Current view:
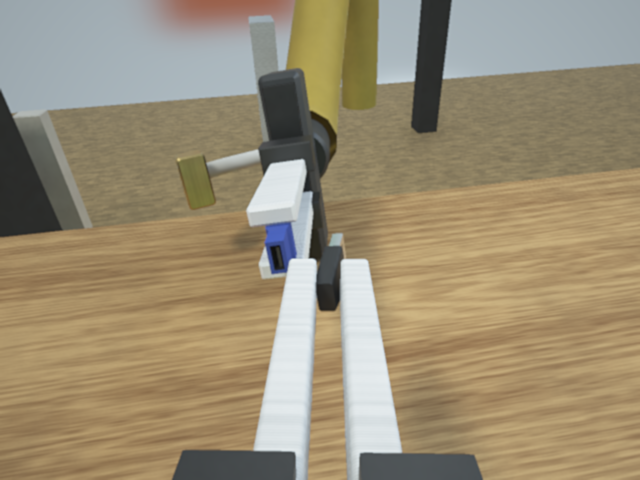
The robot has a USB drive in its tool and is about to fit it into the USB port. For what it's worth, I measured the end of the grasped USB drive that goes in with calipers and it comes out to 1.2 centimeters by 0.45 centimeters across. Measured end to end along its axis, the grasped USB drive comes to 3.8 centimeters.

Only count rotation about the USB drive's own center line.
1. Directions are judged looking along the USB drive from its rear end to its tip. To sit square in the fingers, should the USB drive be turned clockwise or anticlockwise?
clockwise
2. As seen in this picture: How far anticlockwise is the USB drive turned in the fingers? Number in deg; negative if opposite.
+8
